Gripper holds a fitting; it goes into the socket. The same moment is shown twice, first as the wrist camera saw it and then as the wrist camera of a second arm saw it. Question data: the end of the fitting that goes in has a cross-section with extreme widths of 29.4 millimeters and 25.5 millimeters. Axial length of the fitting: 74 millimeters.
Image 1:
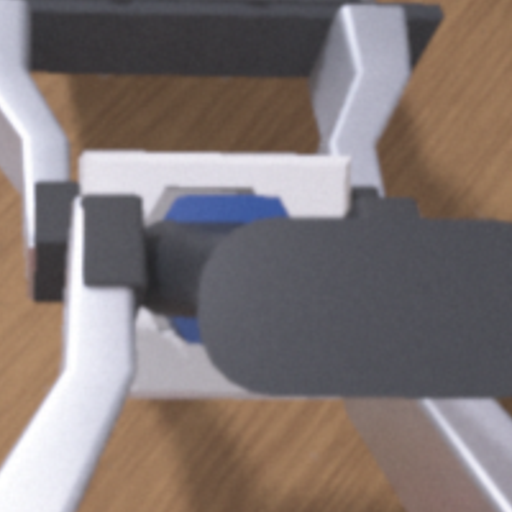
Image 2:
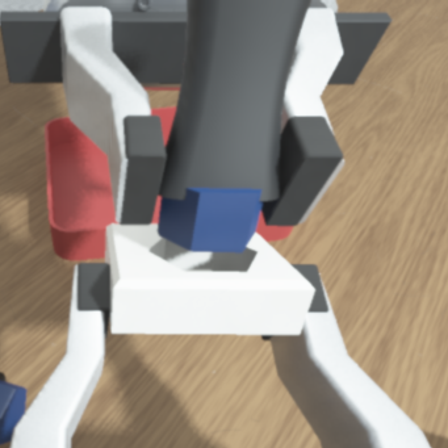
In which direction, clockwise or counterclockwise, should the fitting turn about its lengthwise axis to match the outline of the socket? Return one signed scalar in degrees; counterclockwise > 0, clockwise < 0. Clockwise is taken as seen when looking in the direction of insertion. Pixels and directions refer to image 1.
0
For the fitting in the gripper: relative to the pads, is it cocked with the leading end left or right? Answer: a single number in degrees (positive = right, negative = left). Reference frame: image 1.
1
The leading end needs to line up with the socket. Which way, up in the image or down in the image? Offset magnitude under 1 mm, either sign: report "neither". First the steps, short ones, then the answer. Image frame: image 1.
Leading end at (212, 265), socket at (207, 262)
Gap along the axis ≈ 4.6 mm
Pushed straight in, it lands at (206, 263)
Its miss has a component of 1.2 px down in the image
Scale that way ≈ 5.1 px/mm
Offset = 1.2 / 5.1 = 0.2 mm
Final answer: neither
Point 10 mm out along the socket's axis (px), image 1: (219, 265)
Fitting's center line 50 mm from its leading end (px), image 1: (300, 287)
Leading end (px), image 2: (205, 236)
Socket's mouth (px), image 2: (202, 251)
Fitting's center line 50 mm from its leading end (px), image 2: (241, 34)
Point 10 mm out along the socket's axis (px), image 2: (208, 219)
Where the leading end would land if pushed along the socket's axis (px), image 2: (202, 250)
